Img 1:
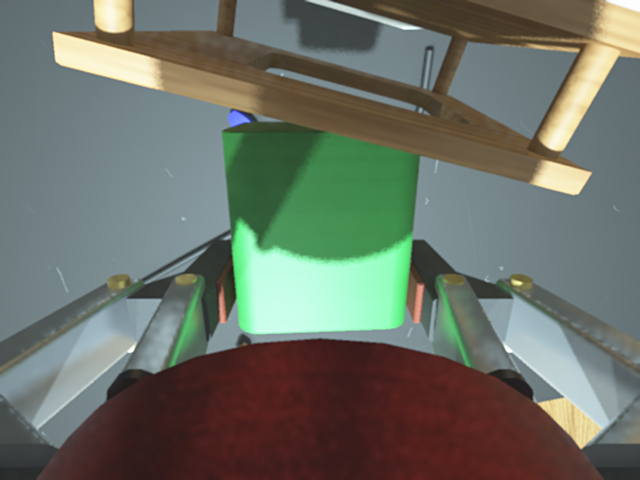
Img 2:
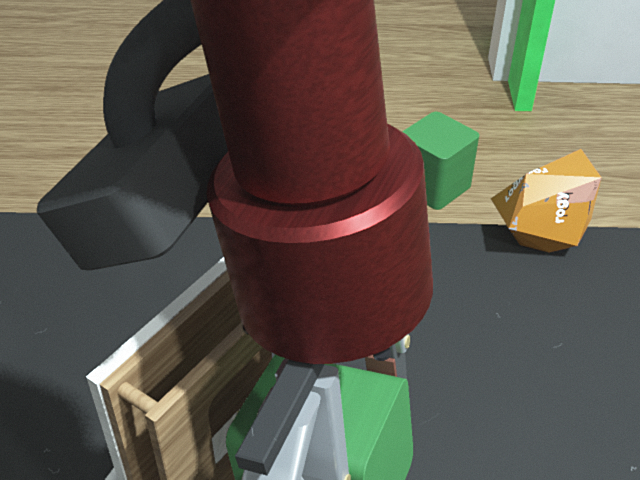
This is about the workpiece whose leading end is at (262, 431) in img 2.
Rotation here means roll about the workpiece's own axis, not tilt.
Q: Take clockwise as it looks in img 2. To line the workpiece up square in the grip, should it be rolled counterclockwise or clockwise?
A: Counterclockwise

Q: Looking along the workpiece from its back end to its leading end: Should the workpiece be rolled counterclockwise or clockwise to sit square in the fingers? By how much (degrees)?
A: Counterclockwise, 4 degrees

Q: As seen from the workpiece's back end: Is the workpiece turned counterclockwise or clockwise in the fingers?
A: Clockwise

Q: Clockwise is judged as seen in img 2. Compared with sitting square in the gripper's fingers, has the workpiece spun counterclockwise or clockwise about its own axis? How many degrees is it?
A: Clockwise, 4 degrees
